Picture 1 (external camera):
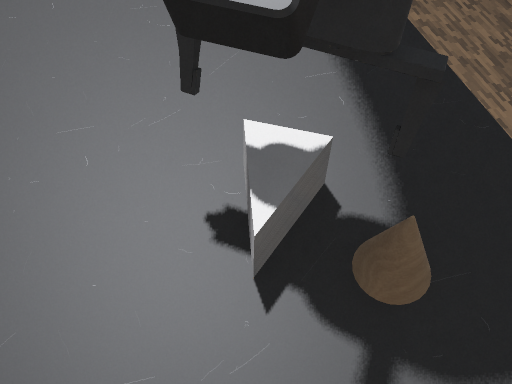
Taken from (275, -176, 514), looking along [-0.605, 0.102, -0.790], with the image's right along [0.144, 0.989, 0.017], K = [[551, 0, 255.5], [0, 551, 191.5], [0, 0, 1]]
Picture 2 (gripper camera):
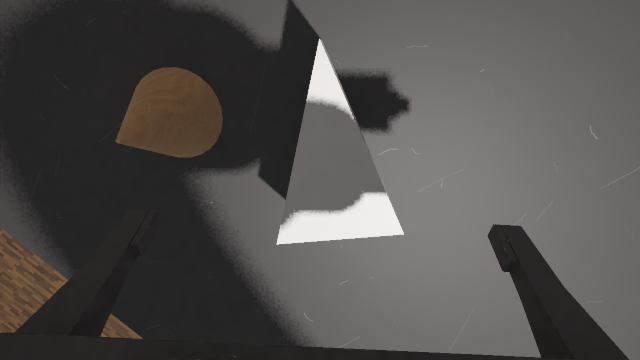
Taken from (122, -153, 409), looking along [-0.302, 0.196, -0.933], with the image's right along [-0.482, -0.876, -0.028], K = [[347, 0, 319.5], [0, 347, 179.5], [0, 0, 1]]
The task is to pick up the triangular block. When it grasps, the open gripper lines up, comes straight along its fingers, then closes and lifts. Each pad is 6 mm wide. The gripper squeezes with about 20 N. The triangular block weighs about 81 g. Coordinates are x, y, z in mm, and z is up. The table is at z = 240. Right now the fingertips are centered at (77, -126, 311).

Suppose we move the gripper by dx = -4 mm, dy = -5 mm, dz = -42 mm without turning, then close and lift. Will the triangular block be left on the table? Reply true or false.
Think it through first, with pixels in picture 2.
Open fingertips: (217, 174) and (461, 183)
Their height above the table: 30 mm
Way in: clear.
The fingers overlap it by 15 mm from their tips.
Width at the pads: 43 mm
Once gripped, the pads press on it about 20° from head-on.
Weight: about 81 g
Center of mass: (333, 164)
The pads can hold that.
Answer: false
